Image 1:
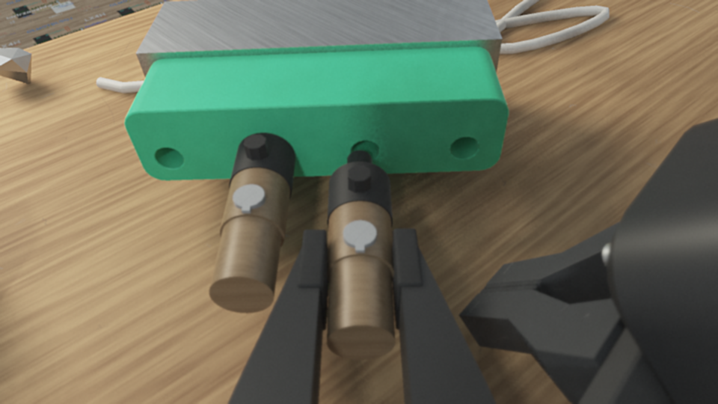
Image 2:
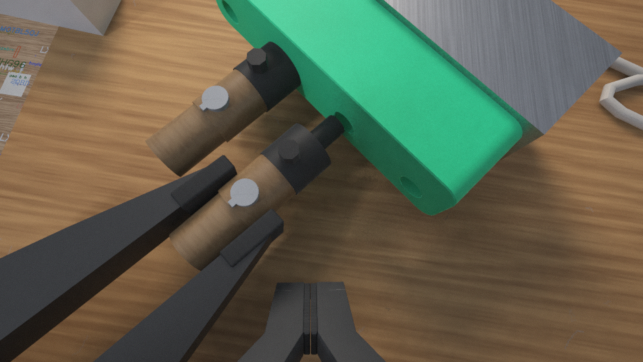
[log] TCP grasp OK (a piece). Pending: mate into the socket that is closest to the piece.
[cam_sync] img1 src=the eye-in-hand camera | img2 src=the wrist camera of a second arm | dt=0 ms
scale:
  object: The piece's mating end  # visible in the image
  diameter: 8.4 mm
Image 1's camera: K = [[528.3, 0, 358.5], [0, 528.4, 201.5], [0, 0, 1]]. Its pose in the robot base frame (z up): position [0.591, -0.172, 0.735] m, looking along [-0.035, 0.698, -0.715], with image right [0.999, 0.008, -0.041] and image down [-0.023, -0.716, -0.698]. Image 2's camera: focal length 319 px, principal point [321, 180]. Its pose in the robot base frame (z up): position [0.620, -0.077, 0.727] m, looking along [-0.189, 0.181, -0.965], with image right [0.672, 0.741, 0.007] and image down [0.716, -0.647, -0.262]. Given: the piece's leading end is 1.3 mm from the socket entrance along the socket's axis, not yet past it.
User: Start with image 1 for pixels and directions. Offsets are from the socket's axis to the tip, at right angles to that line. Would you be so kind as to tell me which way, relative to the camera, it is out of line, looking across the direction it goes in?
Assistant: Away from the camera

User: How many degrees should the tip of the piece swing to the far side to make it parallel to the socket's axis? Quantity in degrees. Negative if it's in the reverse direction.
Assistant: 0

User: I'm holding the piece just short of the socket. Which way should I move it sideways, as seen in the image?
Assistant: Right.

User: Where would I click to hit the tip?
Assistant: [359, 159]

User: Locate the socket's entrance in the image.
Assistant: [365, 151]

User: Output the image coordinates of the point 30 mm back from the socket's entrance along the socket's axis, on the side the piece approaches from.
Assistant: [366, 217]

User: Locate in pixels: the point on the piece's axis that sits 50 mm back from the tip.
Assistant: [360, 280]

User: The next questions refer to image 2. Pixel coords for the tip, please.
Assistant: [337, 123]

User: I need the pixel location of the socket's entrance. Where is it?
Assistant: [343, 122]

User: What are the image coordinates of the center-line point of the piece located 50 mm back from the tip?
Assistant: [232, 214]

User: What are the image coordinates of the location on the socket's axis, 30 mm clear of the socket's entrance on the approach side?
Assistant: [282, 176]

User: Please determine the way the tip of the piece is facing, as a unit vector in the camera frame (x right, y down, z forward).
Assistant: [0.73, -0.66, 0.18]

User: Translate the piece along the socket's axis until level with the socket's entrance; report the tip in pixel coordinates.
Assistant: [339, 121]

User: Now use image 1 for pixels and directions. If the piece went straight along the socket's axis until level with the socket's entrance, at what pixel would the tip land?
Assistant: [359, 156]
